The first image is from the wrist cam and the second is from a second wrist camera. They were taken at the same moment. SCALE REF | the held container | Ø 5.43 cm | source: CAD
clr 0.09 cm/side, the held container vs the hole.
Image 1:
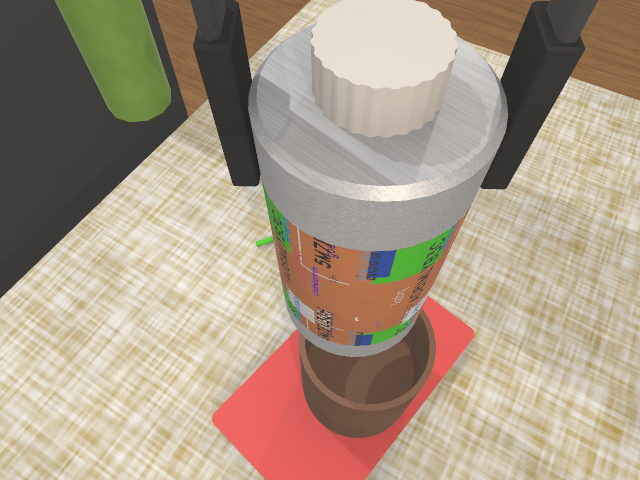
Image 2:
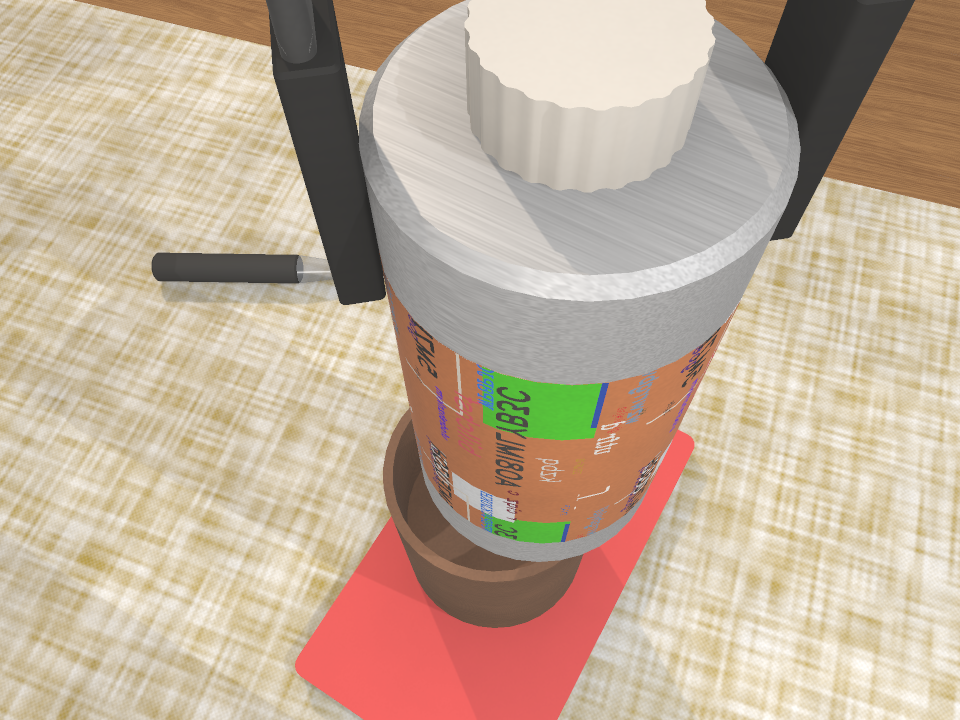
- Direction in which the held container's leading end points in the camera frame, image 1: [0.01, 0.50, 0.87]
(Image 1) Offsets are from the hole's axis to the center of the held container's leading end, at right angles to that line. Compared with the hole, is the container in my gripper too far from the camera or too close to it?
It's too far from the camera.
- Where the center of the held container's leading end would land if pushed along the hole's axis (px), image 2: (530, 493)
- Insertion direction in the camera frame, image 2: [0.02, 0.47, 0.88]
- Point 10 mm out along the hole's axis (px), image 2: (493, 455)
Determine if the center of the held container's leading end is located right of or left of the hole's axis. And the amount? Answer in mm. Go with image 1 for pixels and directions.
10 mm left
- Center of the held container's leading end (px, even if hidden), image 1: (352, 291)
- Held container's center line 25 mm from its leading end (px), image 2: (541, 402)
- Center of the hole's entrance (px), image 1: (367, 339)
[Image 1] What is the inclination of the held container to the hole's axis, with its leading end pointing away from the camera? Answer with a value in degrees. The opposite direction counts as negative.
2
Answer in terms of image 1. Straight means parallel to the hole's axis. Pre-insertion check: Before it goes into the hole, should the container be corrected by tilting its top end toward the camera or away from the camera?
Its top end should be tilted 2° away from the camera.
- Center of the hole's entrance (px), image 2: (493, 469)
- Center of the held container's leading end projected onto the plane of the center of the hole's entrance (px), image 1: (347, 321)
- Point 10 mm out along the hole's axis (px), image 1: (369, 331)
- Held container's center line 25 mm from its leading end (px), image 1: (355, 263)
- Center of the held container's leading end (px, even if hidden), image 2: (535, 450)
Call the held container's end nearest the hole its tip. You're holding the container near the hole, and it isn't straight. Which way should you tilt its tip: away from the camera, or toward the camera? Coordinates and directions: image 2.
away
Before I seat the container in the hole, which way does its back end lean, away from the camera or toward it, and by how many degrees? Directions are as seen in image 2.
Away from the camera, by 2 degrees.
